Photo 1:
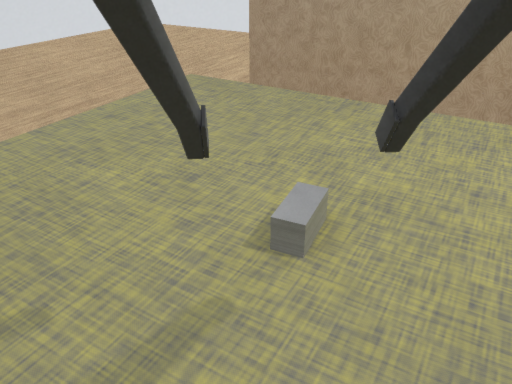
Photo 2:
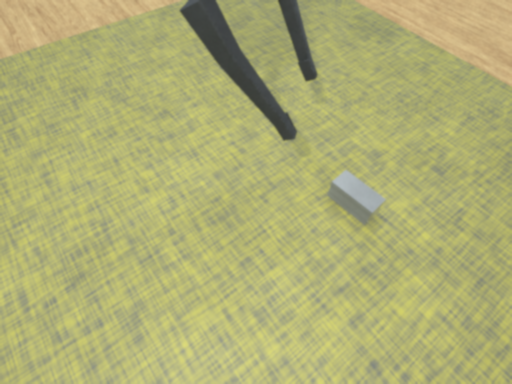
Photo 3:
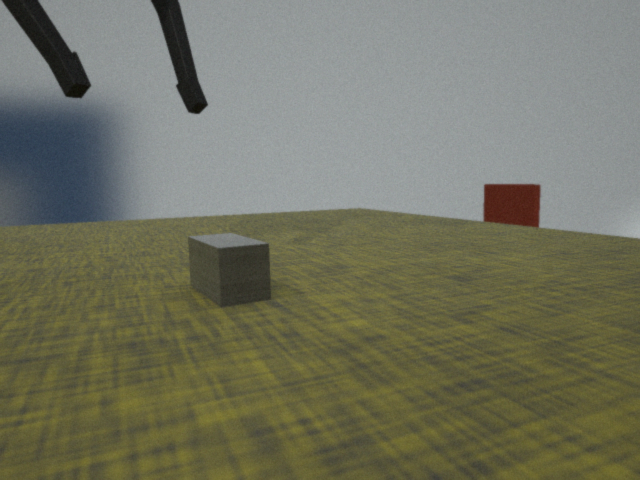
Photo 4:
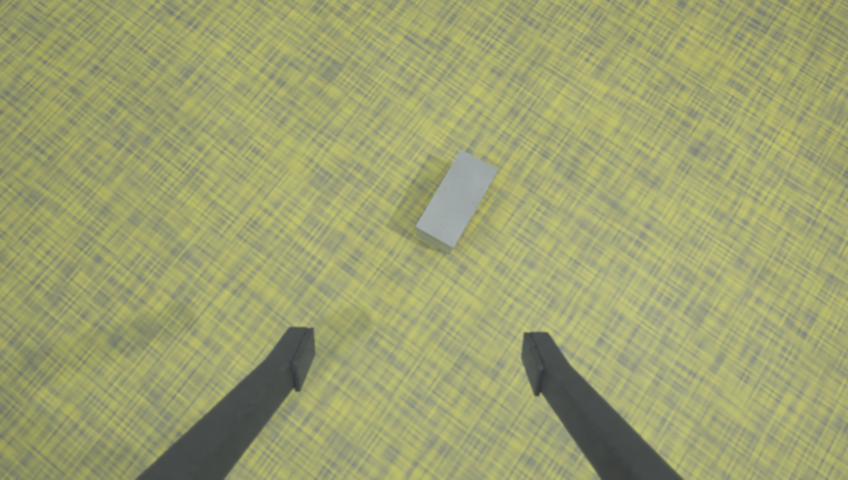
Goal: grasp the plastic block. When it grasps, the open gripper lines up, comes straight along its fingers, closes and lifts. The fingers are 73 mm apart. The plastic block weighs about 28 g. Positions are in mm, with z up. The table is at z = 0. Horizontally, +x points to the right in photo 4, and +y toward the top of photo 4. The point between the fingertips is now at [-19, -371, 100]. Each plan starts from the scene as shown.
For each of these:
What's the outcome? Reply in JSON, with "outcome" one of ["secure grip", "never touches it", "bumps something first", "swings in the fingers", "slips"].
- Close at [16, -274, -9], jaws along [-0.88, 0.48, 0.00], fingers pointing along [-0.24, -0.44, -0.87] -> {"outcome": "bumps something first"}
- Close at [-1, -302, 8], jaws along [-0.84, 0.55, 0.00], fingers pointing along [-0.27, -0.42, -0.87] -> {"outcome": "secure grip"}
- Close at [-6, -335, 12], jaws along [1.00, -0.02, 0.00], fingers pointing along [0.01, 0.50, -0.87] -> {"outcome": "never touches it"}
